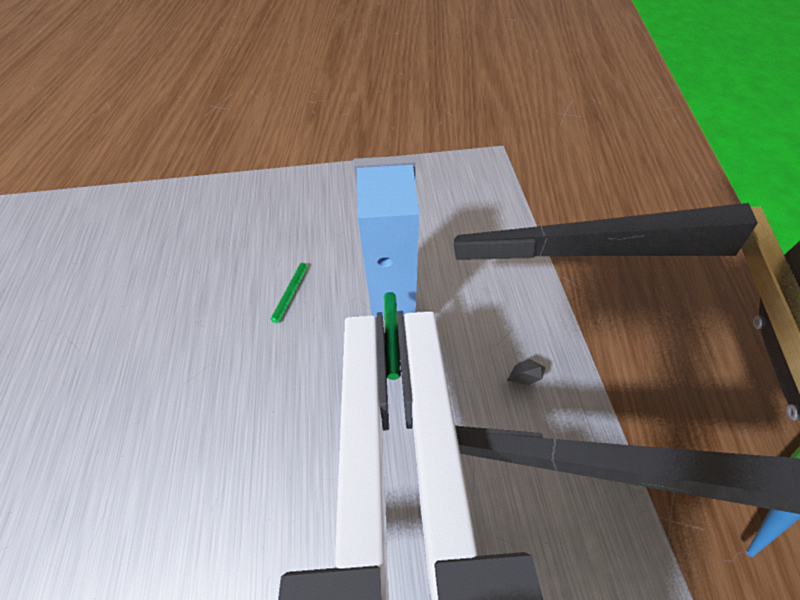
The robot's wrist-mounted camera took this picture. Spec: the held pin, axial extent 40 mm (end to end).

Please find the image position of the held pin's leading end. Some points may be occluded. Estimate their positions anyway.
[389, 295]

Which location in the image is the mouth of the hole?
[384, 262]

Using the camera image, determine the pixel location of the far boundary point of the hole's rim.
[385, 266]

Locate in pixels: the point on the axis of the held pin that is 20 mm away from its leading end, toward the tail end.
[391, 332]

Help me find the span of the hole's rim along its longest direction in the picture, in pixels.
14

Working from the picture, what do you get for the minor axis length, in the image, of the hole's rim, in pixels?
9

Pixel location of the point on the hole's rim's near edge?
[384, 257]

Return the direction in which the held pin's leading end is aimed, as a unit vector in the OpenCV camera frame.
[-0.04, -0.67, 0.74]

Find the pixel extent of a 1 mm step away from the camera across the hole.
1.6

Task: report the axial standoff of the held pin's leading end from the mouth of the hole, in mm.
10

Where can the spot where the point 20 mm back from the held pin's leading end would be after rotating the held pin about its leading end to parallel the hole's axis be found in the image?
[392, 340]

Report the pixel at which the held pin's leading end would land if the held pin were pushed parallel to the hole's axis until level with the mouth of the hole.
[388, 275]

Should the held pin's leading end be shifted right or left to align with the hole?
Left

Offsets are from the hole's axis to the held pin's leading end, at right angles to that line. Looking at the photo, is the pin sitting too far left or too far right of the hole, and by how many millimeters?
Too far right, 1 mm

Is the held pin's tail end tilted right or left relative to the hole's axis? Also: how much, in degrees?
1° left

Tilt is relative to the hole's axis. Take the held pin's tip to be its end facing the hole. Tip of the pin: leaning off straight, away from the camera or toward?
Away

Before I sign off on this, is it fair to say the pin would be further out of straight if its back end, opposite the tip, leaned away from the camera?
No

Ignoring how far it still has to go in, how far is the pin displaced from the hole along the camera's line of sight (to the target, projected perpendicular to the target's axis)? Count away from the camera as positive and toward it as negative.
+9 mm

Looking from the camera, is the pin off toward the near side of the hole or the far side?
Far side
